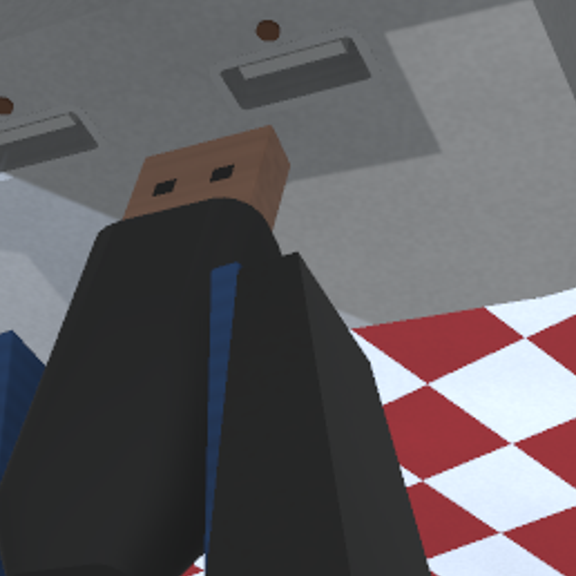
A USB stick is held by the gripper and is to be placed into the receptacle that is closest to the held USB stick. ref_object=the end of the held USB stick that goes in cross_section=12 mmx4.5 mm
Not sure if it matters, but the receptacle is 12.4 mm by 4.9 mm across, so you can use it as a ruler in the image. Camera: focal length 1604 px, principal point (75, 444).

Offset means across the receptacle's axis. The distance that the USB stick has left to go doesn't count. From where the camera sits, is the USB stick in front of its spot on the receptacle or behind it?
behind
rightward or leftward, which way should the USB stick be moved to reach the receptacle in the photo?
rightward
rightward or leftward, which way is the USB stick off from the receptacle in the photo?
leftward
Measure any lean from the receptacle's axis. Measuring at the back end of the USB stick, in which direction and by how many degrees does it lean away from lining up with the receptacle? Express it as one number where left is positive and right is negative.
+2°
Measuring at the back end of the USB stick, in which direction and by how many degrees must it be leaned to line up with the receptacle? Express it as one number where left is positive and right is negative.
-2°
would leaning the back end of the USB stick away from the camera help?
yes
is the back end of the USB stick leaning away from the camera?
no
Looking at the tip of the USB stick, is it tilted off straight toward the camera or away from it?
Away
